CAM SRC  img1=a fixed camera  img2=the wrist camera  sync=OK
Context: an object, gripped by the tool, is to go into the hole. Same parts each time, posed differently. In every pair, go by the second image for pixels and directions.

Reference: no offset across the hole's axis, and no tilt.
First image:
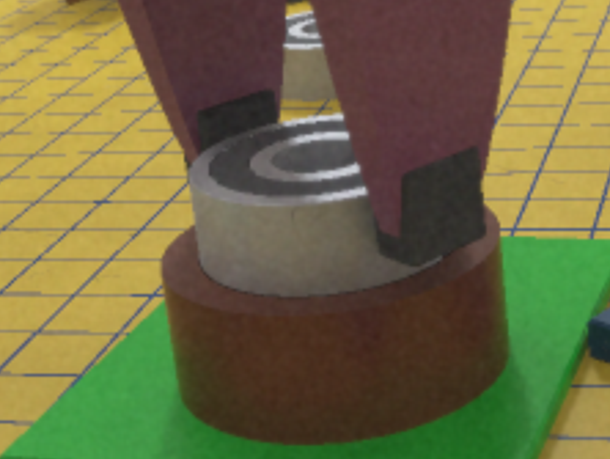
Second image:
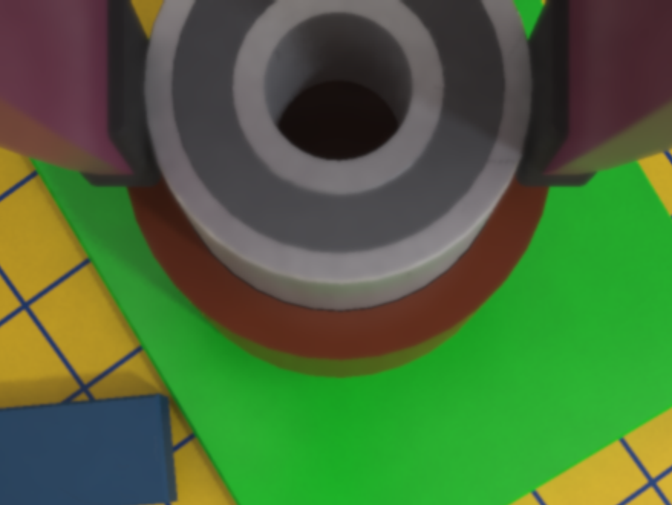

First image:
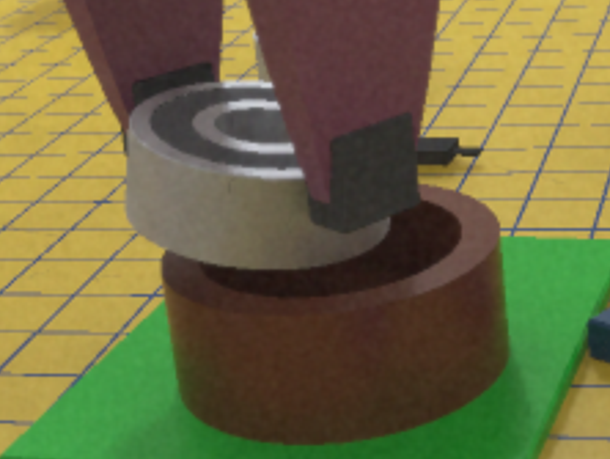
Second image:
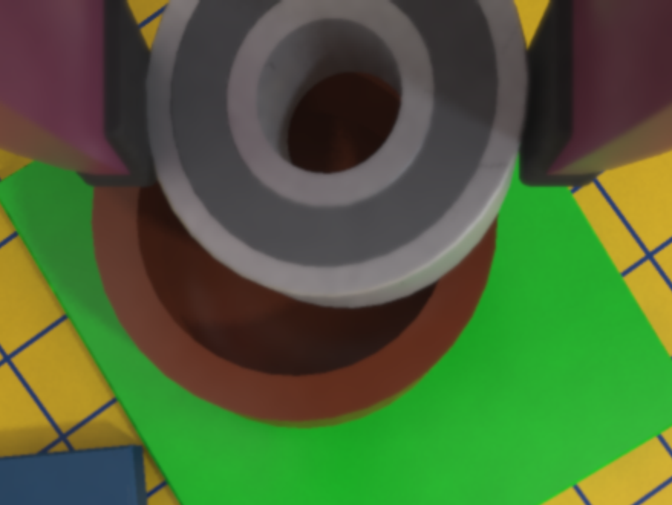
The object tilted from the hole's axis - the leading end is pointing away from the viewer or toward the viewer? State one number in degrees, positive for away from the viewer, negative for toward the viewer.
6
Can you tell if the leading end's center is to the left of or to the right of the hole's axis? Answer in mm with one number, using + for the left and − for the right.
-8.4
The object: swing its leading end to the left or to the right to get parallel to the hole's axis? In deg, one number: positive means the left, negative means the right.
10
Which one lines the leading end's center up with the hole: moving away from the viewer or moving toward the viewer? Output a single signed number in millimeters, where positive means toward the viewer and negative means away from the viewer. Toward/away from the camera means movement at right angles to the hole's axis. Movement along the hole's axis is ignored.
7.8
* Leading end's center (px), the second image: (348, 138)

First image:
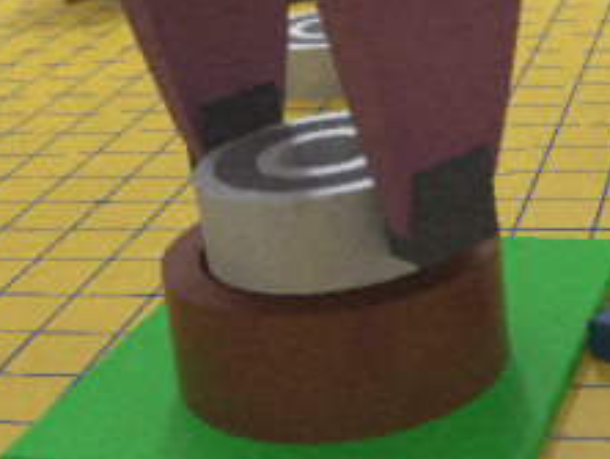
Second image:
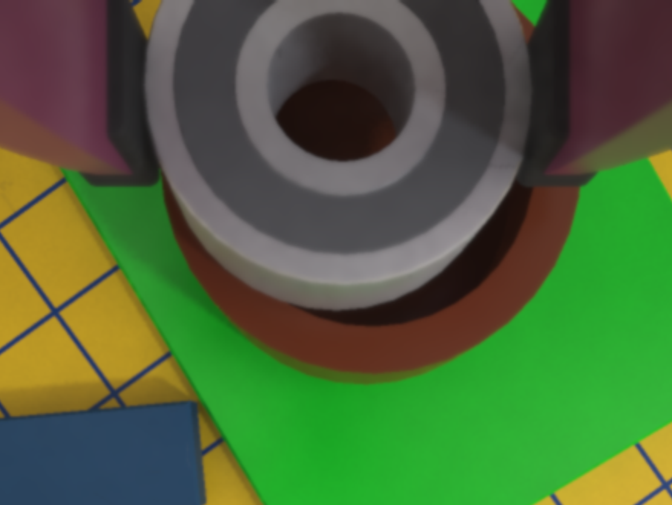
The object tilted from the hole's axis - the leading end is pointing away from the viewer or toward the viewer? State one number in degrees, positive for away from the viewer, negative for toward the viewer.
-2
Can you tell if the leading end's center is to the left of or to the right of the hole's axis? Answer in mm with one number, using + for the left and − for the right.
5.3
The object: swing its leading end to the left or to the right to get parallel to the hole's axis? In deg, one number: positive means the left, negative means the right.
-3
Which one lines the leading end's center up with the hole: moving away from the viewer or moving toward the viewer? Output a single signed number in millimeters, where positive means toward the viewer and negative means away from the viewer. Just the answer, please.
1.1
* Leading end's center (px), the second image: (333, 143)

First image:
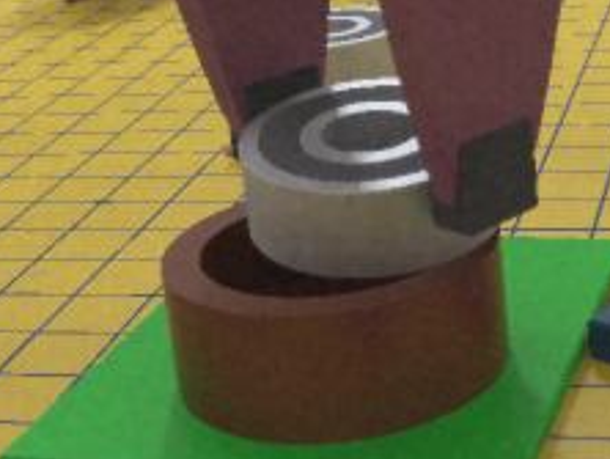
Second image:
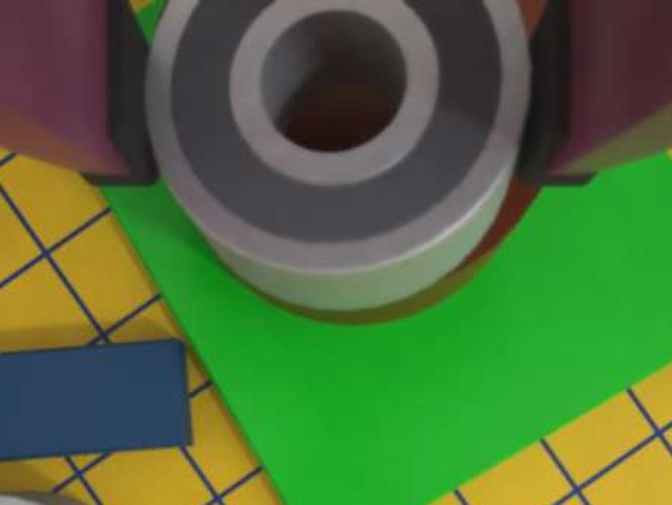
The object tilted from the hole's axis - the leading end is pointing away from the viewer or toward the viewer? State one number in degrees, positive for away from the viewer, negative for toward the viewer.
-4
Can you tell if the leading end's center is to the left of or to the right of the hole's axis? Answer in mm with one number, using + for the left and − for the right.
1.4
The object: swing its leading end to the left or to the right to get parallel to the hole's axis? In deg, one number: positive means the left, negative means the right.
6
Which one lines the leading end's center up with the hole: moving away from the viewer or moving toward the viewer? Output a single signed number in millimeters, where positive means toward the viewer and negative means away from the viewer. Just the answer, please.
-9.3
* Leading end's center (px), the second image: (344, 146)

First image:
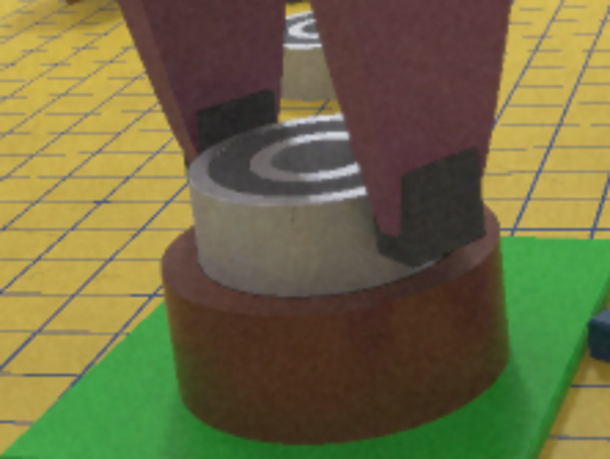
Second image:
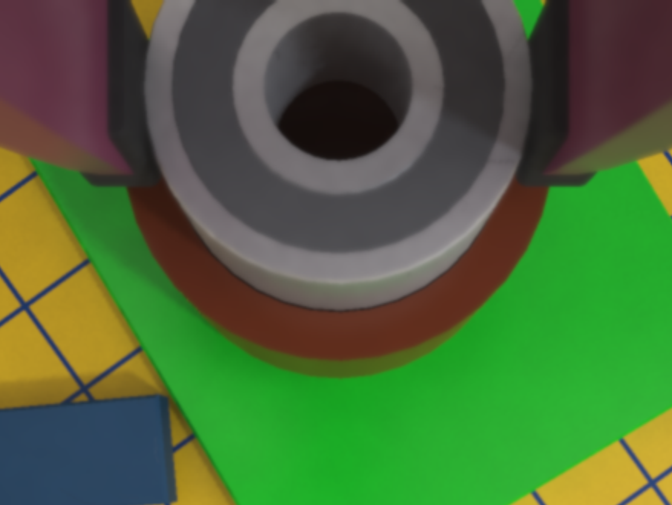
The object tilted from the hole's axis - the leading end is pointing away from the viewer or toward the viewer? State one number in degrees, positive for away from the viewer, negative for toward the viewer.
0
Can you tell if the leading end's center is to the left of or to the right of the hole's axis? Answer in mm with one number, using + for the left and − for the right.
0.0
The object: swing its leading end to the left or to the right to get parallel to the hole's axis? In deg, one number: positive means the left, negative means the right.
0
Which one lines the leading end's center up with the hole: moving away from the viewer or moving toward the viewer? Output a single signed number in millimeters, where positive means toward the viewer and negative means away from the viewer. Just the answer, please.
0.1
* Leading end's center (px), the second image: (338, 143)
